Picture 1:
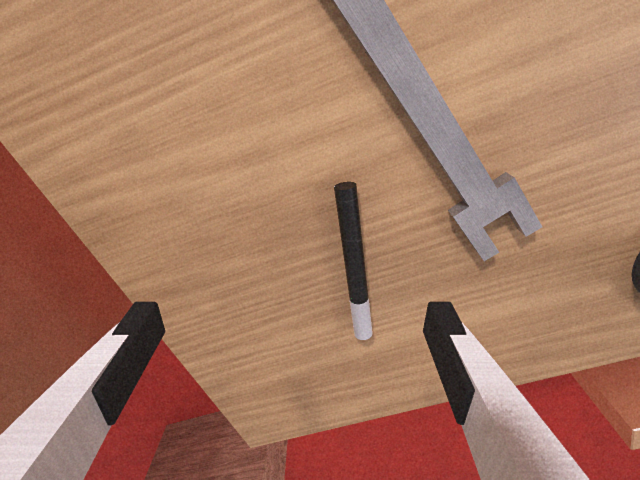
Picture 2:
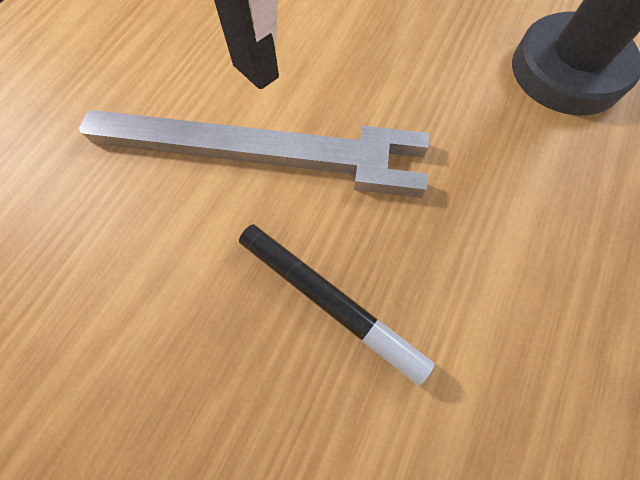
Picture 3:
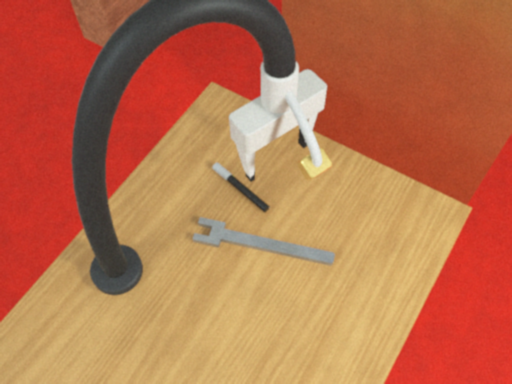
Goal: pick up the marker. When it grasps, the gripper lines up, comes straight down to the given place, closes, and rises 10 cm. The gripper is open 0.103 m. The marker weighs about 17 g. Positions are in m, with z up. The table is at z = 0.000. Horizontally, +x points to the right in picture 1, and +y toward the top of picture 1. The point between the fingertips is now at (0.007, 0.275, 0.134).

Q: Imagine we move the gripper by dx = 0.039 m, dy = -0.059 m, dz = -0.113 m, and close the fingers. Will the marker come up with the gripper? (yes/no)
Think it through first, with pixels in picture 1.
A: Open fingertips: (289, 276) and (424, 276)
Their height above the table: 0.021 m
Way in: clear.
Between the pads: nothing. They close 0.005 m short of it.
Answer: no
